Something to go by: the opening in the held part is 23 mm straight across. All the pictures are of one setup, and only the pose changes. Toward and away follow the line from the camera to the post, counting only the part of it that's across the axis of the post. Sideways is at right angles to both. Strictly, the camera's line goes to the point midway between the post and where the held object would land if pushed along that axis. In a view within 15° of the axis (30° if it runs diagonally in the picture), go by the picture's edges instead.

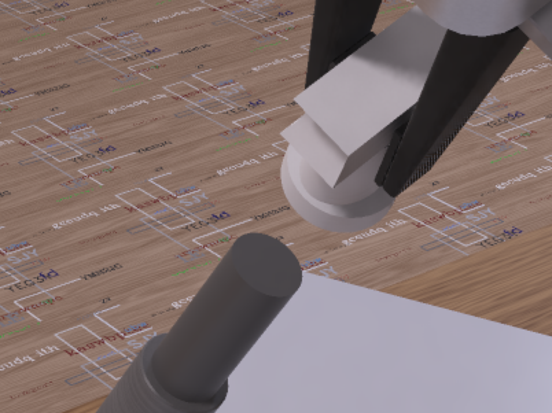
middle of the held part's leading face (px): (338, 179)
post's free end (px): (267, 264)
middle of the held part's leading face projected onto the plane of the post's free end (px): (280, 255)
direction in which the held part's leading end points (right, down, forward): [-0.13, 0.40, 0.91]

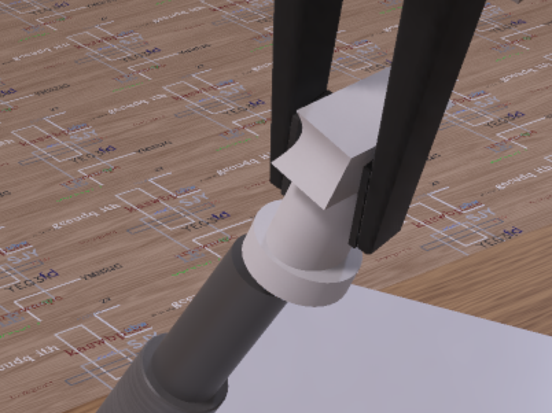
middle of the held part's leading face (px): (295, 265)
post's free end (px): (267, 264)
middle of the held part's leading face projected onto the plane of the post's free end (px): (287, 275)
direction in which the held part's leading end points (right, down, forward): [-0.32, 0.69, 0.65]

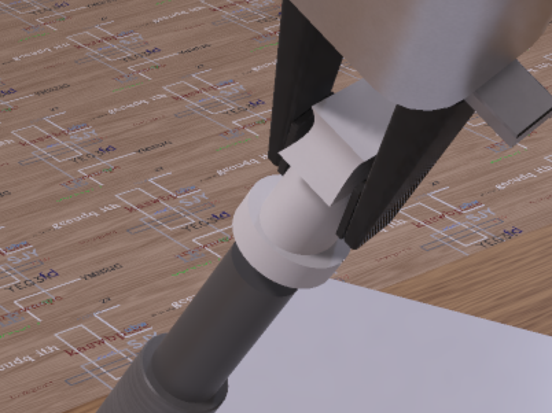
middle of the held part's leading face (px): (284, 242)
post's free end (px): (267, 264)
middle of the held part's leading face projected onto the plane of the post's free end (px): (267, 264)
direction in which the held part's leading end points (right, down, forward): [-0.41, 0.59, 0.69]

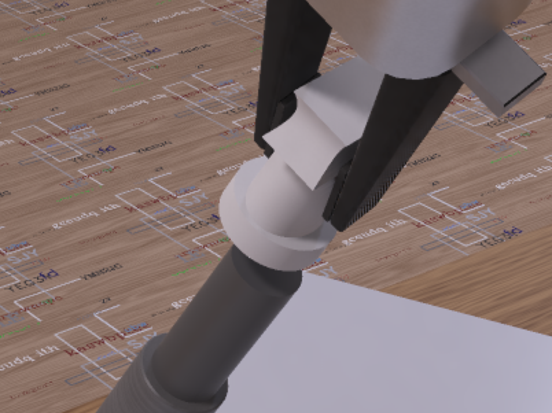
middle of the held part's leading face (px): (270, 224)
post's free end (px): (267, 264)
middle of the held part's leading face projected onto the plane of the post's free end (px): (253, 247)
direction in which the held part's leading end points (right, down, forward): [-0.40, 0.58, 0.71]

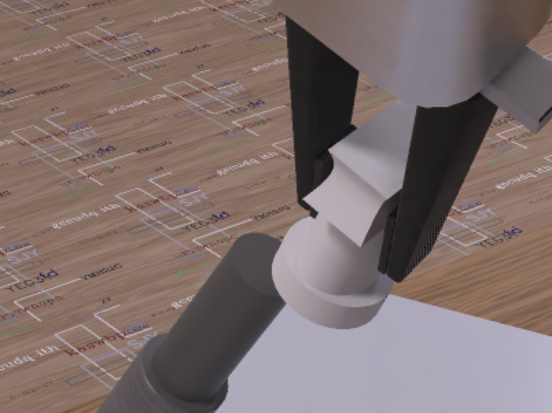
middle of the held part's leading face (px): (326, 283)
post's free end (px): (267, 264)
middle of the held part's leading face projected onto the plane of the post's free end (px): (305, 309)
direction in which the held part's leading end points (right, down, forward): [-0.29, 0.64, 0.71]

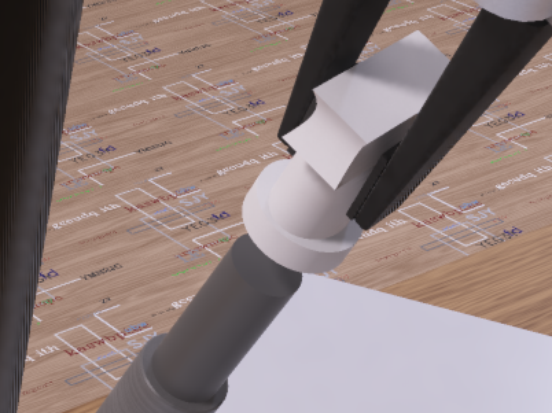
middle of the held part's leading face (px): (295, 227)
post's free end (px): (267, 264)
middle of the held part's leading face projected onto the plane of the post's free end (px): (266, 264)
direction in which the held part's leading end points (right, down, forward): [-0.37, 0.60, 0.71]

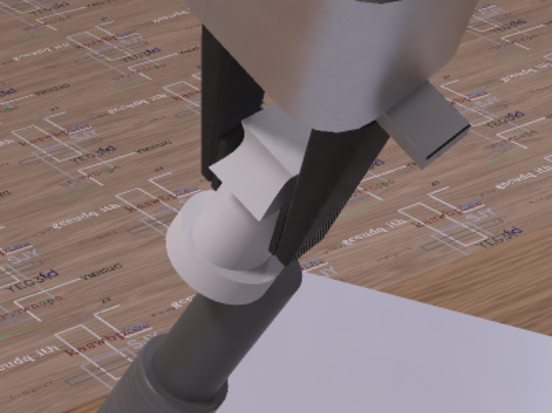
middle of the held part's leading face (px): (218, 258)
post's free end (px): (267, 264)
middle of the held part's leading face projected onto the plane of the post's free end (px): (214, 262)
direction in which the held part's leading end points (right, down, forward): [-0.42, 0.60, 0.68]

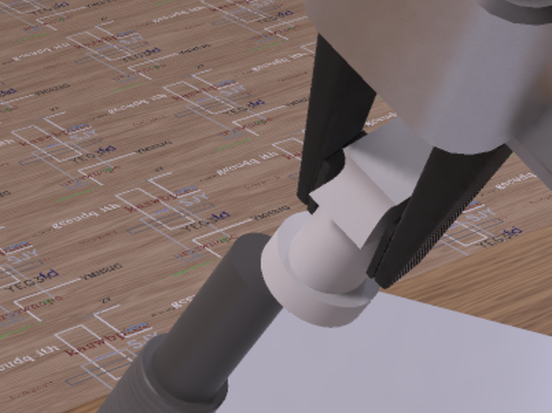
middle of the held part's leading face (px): (312, 279)
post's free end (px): (267, 264)
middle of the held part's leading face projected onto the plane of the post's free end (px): (295, 300)
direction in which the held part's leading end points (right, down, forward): [-0.41, 0.59, 0.70]
